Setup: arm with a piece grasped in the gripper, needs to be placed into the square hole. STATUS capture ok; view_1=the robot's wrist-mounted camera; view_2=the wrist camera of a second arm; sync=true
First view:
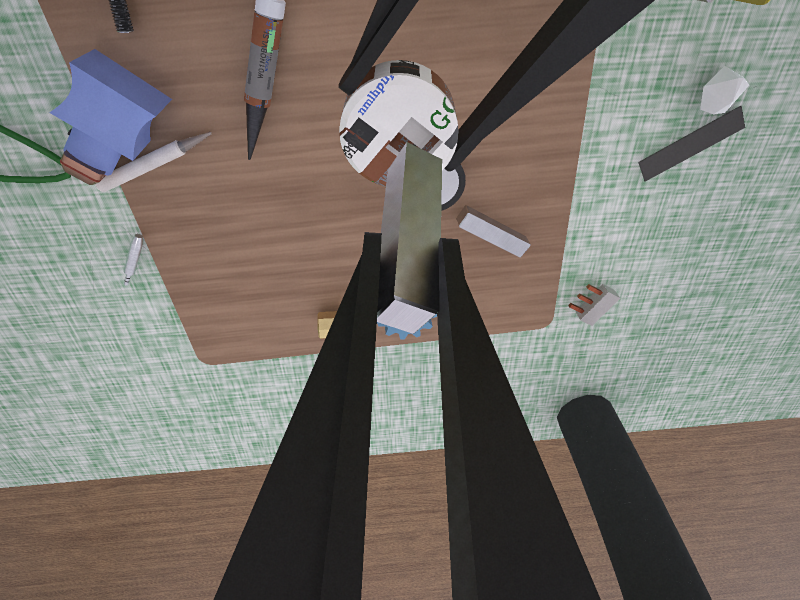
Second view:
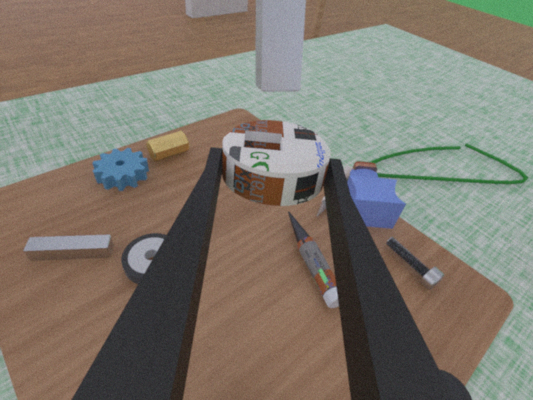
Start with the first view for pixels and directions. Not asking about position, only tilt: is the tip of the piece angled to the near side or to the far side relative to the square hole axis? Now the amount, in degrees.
11° to the near side
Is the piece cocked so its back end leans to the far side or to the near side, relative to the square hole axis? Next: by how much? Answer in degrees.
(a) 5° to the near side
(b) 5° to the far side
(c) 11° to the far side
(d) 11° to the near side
c
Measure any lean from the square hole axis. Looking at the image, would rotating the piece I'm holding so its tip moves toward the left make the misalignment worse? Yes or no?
No
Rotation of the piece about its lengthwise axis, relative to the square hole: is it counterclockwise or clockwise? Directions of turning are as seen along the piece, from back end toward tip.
counterclockwise
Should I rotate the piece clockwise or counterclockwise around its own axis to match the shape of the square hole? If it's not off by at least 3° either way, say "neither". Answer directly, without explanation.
clockwise
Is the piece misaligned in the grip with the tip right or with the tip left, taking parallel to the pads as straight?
right
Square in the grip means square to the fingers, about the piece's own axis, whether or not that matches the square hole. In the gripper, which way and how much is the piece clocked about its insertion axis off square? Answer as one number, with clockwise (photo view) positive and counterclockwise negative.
23°
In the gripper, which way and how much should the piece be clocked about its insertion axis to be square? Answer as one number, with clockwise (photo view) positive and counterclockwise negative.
-23°
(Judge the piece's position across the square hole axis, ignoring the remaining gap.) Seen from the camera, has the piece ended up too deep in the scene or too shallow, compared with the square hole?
Too shallow
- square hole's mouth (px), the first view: [414, 144]
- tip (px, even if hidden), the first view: [414, 163]
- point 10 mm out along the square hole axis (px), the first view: [414, 157]
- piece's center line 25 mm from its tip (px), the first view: [411, 215]
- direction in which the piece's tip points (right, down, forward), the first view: [0.06, -0.82, 0.57]
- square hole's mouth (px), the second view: [263, 140]
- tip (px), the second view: [276, 89]
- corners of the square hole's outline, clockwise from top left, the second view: [245, 130], [281, 134], [282, 150], [243, 147]
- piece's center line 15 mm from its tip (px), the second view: [278, 44]
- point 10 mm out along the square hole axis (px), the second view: [265, 117]
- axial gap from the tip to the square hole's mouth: 22.5 mm
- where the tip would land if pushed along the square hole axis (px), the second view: [270, 144]
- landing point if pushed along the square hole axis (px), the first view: [413, 133]
